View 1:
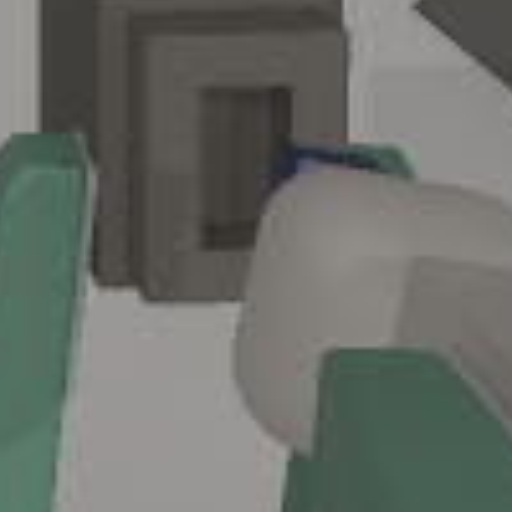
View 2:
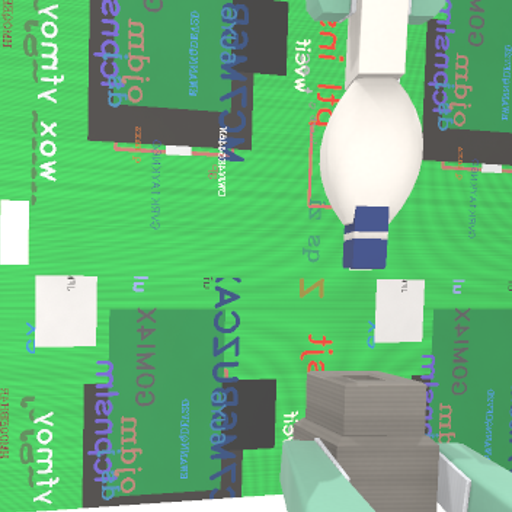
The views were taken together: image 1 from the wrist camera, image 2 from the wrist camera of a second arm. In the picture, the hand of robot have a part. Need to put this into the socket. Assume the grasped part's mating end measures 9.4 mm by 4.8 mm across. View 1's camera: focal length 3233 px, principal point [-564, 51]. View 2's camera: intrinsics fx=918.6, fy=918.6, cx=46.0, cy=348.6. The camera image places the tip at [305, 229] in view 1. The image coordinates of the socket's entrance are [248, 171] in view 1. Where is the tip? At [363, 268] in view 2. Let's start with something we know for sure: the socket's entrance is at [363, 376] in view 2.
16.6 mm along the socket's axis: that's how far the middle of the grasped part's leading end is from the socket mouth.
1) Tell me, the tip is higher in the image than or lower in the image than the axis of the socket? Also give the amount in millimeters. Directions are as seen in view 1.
0.9 mm higher

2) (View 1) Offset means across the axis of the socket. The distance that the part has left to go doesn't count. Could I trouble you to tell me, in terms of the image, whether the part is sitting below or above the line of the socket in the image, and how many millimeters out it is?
Above, 0.9 mm

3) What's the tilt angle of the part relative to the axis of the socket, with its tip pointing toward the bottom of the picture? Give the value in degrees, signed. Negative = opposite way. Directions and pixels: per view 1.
0

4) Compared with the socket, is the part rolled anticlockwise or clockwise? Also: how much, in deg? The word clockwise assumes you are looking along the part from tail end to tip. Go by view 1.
12 degrees clockwise

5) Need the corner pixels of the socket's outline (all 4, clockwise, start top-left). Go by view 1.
[203, 91], [294, 88], [292, 250], [202, 252]

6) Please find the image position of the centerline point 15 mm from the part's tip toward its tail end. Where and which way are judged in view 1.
[377, 307]

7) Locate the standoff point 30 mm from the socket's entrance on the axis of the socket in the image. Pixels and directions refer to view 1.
[365, 316]

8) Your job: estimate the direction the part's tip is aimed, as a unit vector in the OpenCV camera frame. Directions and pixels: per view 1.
[0.02, -0.21, 0.98]

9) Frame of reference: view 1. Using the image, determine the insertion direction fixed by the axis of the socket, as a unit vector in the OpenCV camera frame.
[0.04, -0.21, 0.98]

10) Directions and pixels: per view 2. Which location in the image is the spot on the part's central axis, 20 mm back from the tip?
[370, 136]

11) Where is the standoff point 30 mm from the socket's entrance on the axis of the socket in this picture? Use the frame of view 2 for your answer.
[369, 179]

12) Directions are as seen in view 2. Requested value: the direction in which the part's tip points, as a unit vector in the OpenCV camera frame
[-0.03, 1.00, 0.08]

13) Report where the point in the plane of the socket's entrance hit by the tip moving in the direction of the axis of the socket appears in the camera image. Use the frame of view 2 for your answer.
[360, 375]

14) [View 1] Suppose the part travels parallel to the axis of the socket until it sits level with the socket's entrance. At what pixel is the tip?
[246, 156]

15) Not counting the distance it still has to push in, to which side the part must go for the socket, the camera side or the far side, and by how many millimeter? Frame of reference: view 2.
To the camera side, 0.8 mm.

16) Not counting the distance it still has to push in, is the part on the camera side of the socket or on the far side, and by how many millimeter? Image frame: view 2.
On the far side, 0.8 mm.
